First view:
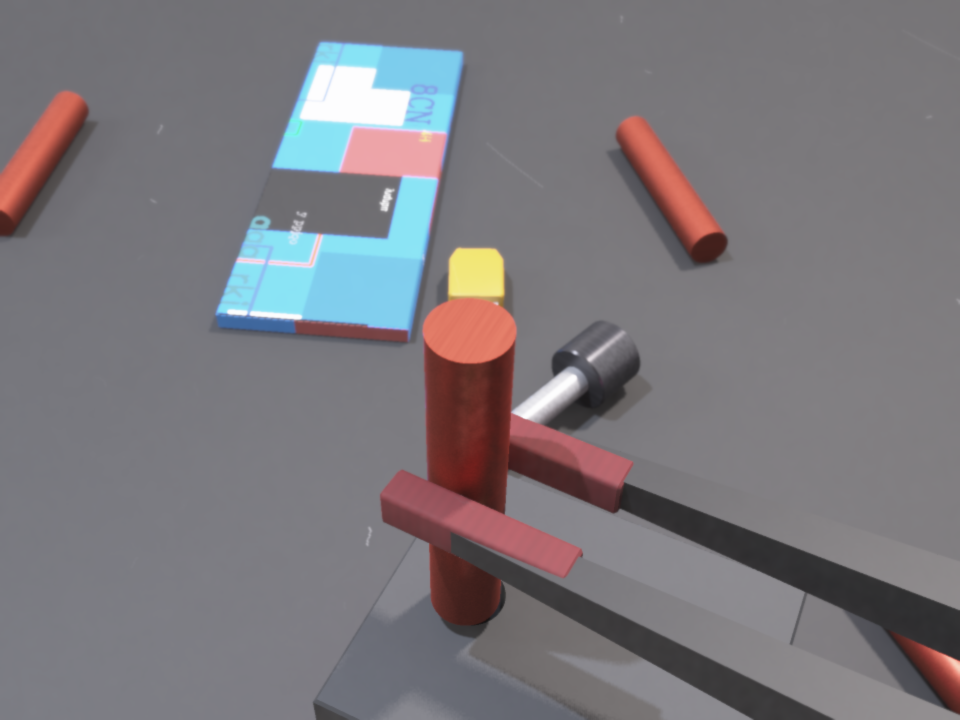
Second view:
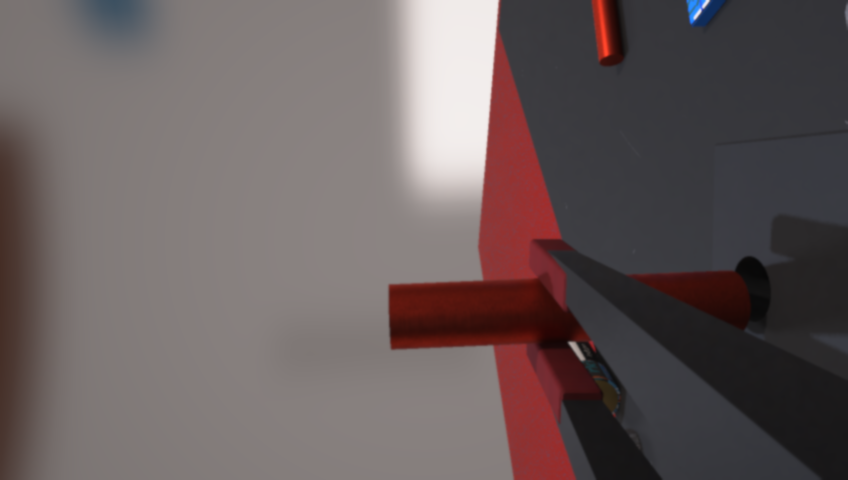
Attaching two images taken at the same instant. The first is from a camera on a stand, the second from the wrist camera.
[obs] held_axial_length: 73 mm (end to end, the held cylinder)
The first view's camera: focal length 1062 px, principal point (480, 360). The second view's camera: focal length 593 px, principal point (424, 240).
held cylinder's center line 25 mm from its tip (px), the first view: (466, 519)
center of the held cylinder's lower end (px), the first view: (465, 594)
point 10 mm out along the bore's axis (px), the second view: (704, 290)
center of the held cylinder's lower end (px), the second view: (731, 302)
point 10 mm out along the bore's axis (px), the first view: (471, 566)

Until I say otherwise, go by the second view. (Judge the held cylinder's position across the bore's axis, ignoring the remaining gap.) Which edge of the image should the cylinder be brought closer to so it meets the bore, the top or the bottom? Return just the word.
top
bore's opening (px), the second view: (750, 288)
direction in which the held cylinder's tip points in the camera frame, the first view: [-0.02, 0.69, 0.72]

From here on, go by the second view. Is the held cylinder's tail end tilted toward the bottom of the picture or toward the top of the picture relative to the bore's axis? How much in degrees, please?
0 deg
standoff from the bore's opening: 4 mm
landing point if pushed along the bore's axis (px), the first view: (465, 605)
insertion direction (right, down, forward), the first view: [-0.02, 0.70, 0.72]
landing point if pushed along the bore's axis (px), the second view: (750, 301)
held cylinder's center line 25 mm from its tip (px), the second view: (615, 307)
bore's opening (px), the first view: (471, 594)

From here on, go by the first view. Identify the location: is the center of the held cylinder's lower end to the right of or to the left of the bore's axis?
left
